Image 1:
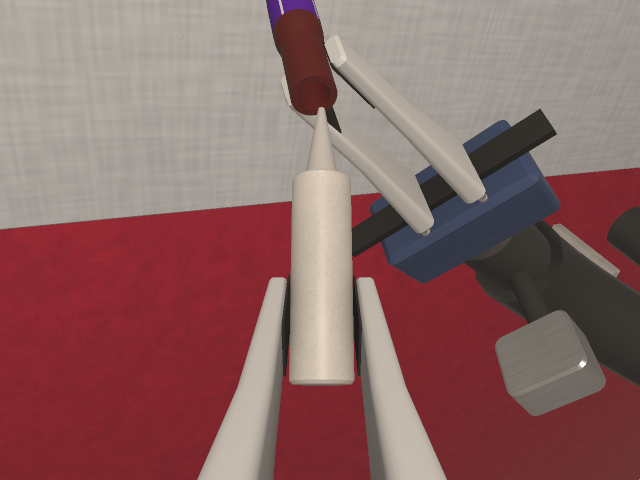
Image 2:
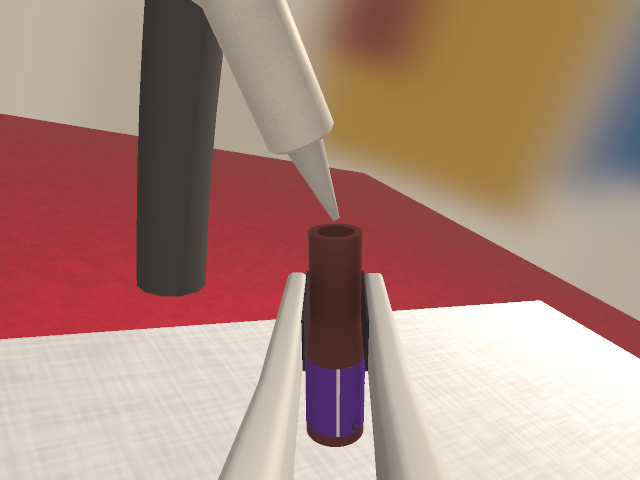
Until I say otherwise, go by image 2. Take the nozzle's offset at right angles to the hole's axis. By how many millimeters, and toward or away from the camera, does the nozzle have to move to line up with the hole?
2.8 mm away from the camera.
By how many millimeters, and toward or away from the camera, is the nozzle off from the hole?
2.8 mm toward the camera.
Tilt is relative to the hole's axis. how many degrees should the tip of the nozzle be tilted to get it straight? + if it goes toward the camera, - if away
+12°
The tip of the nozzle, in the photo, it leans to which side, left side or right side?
right
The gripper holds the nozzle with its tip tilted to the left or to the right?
The tip is tilted to the right.
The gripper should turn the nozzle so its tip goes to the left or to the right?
So the tip goes to the left.
